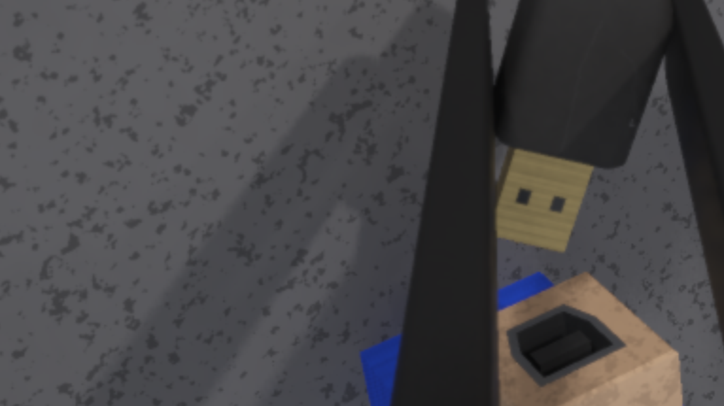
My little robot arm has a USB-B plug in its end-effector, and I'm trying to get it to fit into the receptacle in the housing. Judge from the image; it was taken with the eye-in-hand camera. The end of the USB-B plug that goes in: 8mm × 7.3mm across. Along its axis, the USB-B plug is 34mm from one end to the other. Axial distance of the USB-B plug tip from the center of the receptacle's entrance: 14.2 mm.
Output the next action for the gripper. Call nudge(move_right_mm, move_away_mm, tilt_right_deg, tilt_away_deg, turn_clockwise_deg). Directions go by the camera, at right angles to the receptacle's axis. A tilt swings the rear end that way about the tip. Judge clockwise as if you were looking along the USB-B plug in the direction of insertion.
nudge(2.0, -1.8, -22, 1, -30)
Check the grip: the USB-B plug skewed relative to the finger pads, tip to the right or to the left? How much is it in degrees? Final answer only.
Left, 18°
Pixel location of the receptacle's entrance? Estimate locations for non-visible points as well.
(559, 341)
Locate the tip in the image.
(524, 225)
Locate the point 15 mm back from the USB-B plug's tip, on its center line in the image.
(564, 104)
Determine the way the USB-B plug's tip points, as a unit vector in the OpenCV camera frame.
[-0.24, 0.87, 0.43]
